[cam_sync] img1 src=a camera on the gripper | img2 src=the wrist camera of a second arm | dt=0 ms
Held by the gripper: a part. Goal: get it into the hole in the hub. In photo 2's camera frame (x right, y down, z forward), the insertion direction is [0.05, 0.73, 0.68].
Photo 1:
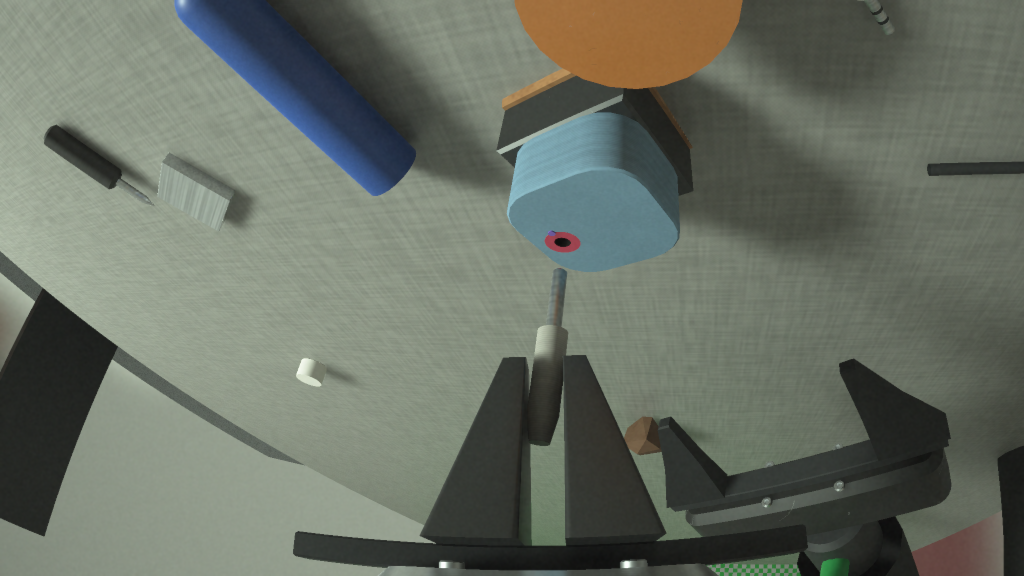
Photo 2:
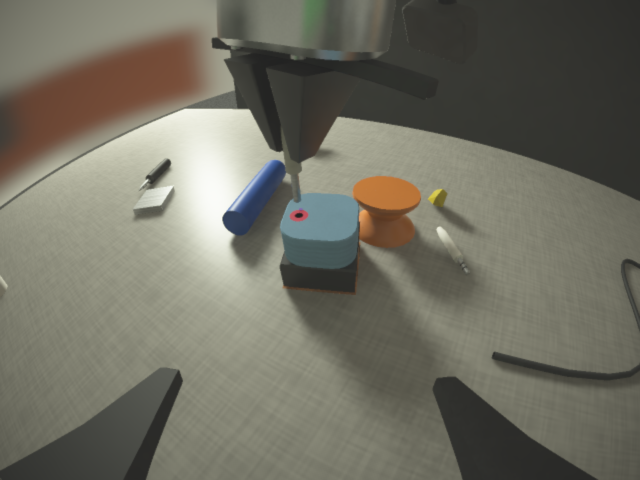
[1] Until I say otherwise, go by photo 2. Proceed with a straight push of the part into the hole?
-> Yes. It's lined up and straight, so slide it straight in.
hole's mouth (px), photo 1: (562, 242)
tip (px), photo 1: (560, 270)
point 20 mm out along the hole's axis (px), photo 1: (555, 306)
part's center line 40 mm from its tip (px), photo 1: (542, 416)
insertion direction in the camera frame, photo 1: [0.13, -0.86, 0.49]
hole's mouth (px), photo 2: (298, 215)
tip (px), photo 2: (297, 201)
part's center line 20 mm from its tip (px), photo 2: (293, 166)
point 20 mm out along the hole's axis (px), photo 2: (295, 183)
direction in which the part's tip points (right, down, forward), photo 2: [0.05, 0.73, 0.68]
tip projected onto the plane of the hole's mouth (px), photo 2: (299, 215)
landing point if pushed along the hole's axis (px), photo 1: (563, 242)
